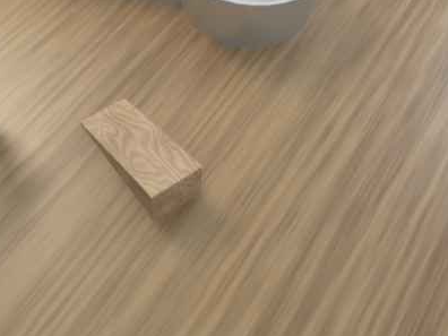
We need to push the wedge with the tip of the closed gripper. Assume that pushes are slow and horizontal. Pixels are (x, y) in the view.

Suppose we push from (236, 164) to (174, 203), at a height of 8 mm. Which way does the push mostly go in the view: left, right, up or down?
left

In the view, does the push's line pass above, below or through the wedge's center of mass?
Below it

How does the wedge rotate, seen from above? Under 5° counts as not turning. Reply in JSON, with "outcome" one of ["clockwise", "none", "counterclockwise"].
{"outcome": "clockwise"}
